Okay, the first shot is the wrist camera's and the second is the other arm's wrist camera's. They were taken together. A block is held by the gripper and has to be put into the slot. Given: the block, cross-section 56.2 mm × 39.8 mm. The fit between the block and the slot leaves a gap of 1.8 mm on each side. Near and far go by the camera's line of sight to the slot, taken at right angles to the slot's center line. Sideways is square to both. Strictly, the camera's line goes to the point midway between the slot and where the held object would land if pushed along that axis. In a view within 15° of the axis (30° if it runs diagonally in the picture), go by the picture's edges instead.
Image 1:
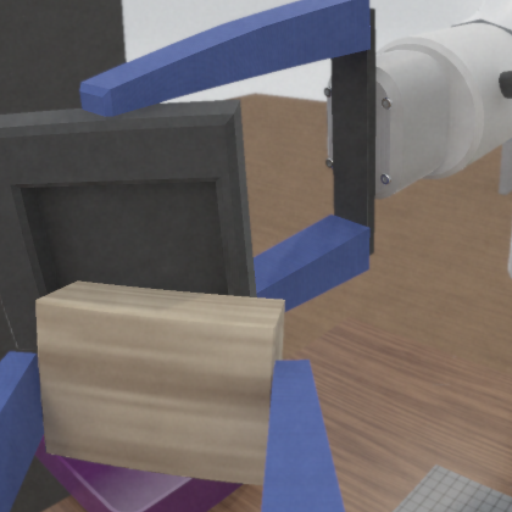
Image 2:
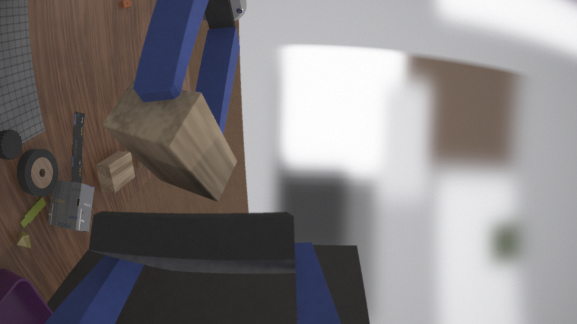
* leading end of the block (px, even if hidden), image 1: (176, 362)
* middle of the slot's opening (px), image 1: (122, 255)
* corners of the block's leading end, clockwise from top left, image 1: (80, 282), (282, 301), (276, 438), (84, 413)
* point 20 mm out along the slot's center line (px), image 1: (102, 293)
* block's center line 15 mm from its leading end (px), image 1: (160, 382)
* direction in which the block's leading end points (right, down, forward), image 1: [0.04, -0.04, 1.00]
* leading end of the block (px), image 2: (163, 167)
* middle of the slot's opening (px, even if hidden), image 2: (208, 231)
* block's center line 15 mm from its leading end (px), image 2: (178, 140)
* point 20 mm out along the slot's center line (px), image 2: (210, 192)
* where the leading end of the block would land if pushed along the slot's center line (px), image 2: (156, 222)
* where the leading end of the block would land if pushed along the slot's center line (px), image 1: (192, 308)
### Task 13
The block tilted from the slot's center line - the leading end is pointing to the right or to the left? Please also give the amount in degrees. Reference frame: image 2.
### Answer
20 degrees left
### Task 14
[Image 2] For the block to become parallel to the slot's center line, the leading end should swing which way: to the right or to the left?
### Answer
right
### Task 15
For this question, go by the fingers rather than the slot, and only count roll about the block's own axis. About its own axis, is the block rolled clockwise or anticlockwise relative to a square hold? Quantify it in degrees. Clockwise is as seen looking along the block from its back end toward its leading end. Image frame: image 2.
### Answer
5 degrees clockwise
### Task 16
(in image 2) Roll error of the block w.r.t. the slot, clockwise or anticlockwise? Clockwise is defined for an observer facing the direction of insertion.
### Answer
clockwise
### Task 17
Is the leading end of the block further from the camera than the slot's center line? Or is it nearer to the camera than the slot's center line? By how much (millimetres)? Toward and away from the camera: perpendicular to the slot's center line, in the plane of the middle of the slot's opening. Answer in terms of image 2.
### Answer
10.5 mm nearer
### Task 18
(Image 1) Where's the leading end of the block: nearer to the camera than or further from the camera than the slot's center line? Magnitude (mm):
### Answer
7.4 mm further
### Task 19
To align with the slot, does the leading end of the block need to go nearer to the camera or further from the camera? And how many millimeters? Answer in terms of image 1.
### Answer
7.4 mm nearer
